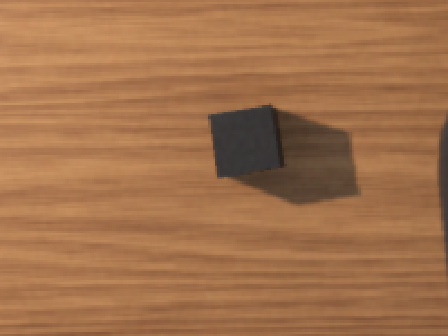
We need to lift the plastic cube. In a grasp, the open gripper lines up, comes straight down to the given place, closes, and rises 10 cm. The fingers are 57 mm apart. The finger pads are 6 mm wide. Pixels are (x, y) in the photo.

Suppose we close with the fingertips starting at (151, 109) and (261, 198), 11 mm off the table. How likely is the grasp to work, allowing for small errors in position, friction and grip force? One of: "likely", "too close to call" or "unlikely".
unlikely
